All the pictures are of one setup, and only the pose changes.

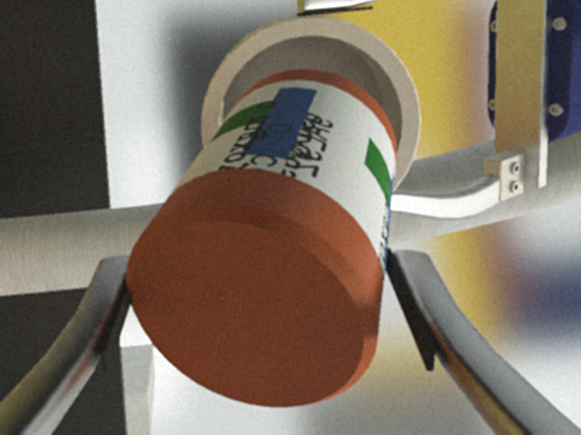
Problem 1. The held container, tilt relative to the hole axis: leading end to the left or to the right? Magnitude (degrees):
right, 14°

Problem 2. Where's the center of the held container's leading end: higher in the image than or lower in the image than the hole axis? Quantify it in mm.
lower, 3.4 mm

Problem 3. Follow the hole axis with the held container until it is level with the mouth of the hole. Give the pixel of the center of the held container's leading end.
(306, 140)

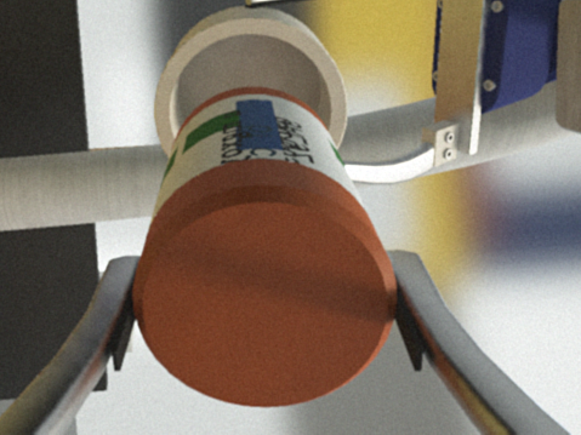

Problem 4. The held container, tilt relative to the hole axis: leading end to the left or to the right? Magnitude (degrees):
left, 1°

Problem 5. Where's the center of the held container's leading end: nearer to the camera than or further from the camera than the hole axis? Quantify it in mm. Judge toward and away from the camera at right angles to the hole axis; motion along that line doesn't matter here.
further, 6.4 mm

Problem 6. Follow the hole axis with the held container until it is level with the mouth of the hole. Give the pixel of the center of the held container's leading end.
(250, 134)

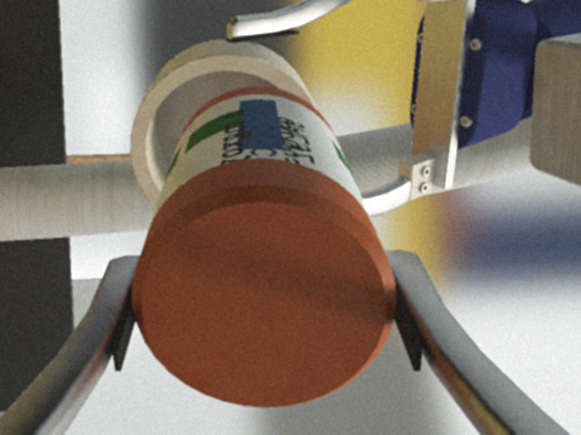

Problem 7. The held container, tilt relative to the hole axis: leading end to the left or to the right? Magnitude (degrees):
right, 2°

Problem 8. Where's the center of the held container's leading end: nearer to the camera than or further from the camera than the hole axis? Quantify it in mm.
nearer, 2.5 mm

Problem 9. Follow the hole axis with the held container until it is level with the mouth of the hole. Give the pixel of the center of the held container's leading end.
(253, 141)

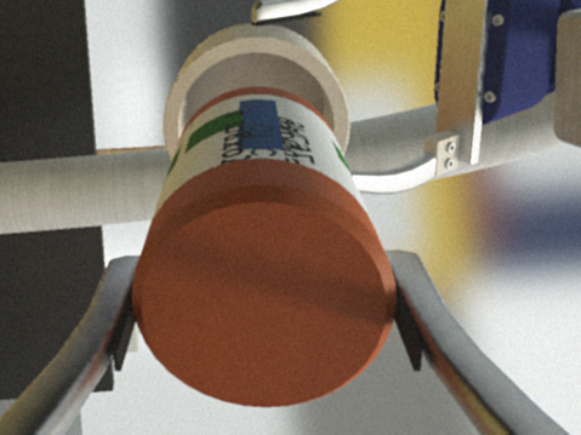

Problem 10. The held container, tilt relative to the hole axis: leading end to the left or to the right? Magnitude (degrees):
0°

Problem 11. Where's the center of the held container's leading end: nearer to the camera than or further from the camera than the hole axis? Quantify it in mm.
0.0 mm

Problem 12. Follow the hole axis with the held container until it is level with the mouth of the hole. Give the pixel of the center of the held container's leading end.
(255, 129)

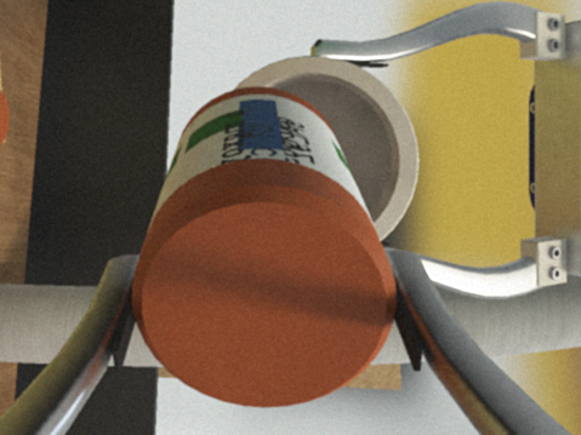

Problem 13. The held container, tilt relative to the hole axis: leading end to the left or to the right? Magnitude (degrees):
left, 8°

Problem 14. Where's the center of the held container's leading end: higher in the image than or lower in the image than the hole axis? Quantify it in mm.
lower, 0.4 mm

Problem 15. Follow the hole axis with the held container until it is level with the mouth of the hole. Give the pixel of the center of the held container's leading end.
(261, 161)

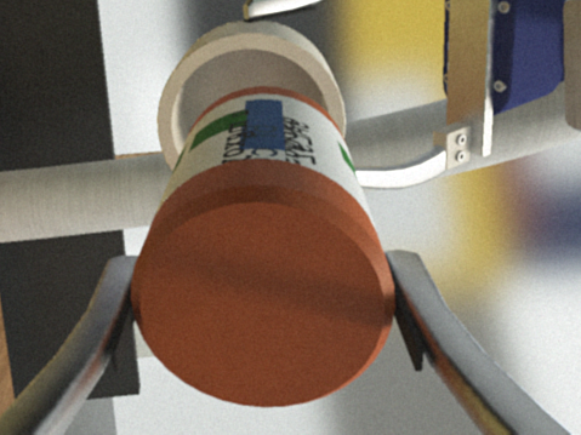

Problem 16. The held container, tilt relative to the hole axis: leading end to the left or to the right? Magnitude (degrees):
0°

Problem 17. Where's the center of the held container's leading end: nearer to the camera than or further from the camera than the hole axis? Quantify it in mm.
further, 1.1 mm

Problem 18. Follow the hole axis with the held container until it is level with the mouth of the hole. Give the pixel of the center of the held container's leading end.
(264, 131)

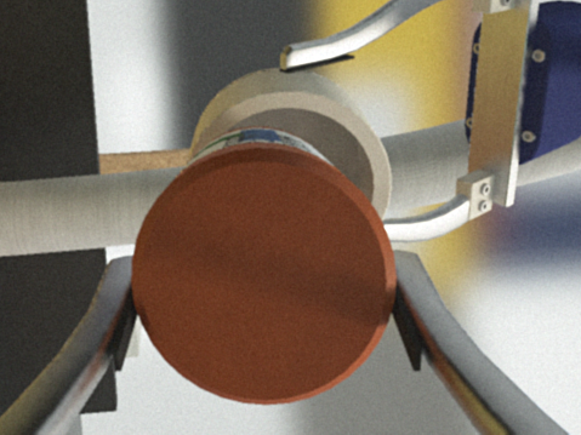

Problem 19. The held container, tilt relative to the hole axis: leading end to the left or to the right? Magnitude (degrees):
left, 1°

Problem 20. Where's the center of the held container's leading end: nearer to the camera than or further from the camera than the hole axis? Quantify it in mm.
further, 0.1 mm

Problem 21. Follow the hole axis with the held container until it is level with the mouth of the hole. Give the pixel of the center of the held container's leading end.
(256, 193)

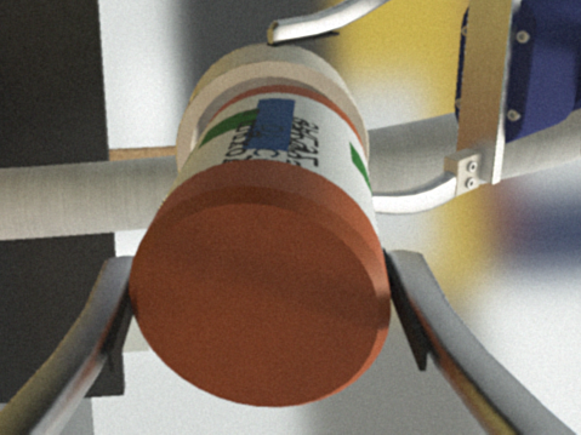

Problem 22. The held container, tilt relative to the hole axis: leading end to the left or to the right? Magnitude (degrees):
right, 5°

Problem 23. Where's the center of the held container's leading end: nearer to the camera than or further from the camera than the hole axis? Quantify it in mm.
nearer, 6.2 mm

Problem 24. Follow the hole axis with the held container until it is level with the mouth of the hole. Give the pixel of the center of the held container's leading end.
(278, 135)
